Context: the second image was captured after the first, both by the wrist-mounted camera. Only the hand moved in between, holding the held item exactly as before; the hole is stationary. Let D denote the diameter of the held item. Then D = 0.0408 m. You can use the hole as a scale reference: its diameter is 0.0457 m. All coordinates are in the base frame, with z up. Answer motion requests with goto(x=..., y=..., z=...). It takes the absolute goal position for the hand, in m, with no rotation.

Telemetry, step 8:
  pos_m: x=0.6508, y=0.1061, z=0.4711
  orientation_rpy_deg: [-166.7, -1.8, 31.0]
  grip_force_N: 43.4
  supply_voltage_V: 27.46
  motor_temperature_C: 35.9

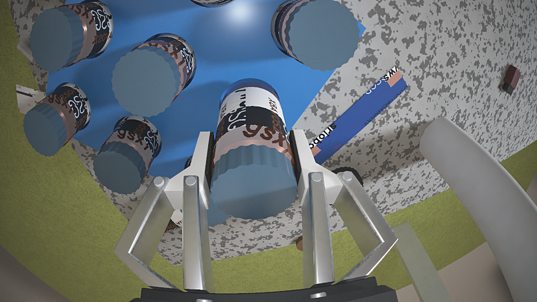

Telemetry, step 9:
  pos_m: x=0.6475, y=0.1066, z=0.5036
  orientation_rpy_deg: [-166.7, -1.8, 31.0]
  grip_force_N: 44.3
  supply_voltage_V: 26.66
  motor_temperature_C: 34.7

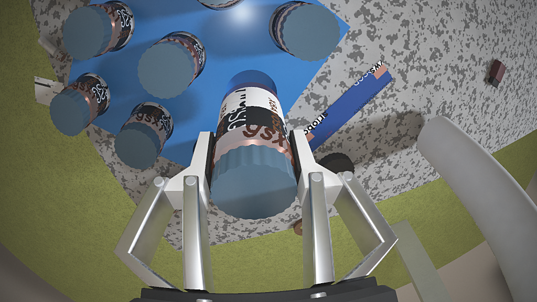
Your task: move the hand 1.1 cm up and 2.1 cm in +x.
goto(x=0.6685, y=0.1066, z=0.5146)
